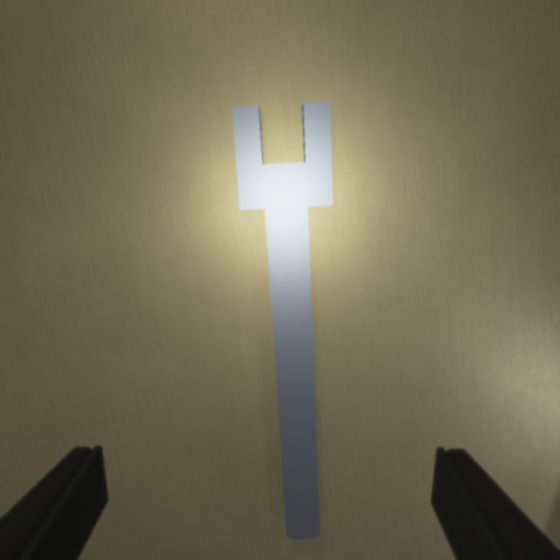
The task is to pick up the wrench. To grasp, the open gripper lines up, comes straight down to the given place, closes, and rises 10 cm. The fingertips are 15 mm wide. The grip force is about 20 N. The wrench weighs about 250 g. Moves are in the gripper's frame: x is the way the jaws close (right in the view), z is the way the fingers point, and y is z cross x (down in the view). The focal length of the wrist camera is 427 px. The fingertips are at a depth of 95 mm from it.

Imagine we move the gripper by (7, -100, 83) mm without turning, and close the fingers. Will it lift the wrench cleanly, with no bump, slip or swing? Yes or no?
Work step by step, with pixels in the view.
Open fingertips: (192, 70) and (399, 70)
Their height above the table: 6 mm
Way in: clear.
Between the pads: nothing. They close 3 mm to the side of it.
Answer: No
